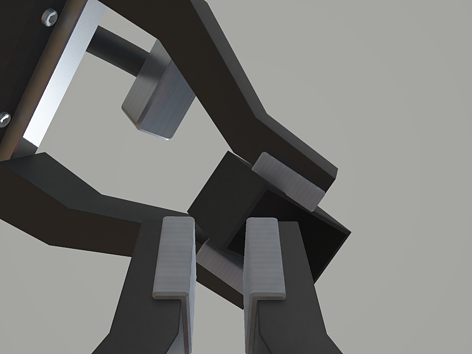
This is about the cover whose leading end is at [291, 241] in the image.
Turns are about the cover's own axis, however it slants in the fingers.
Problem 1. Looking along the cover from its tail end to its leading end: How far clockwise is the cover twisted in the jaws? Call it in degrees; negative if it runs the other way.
-7
